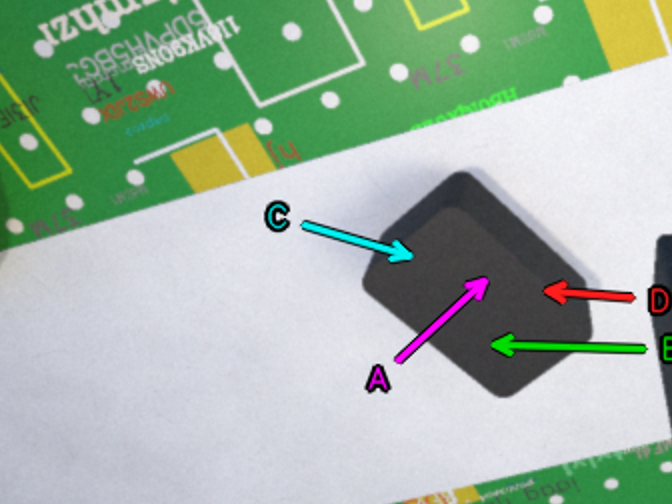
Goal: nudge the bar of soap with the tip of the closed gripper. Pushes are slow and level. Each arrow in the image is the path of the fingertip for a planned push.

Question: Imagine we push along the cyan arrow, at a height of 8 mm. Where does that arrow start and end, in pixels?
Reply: From (304, 225) to (408, 255)

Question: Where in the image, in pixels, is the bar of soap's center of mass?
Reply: (482, 284)

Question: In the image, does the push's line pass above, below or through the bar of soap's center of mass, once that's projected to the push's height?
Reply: Through it

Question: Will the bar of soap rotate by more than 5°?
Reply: No
